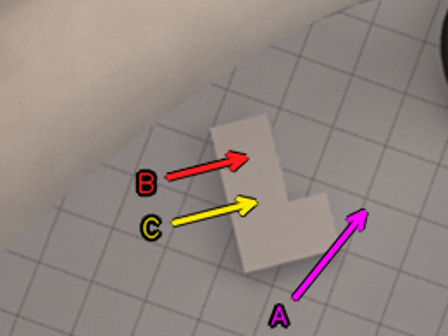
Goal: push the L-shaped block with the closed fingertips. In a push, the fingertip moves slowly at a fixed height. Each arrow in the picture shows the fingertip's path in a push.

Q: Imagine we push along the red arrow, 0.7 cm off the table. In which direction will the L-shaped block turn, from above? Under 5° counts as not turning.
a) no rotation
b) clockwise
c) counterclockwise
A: b

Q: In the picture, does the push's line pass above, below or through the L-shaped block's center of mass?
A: Above it

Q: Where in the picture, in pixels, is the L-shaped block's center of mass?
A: (269, 201)

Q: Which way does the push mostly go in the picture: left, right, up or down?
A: right

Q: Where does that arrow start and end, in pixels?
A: From (168, 177) to (244, 158)
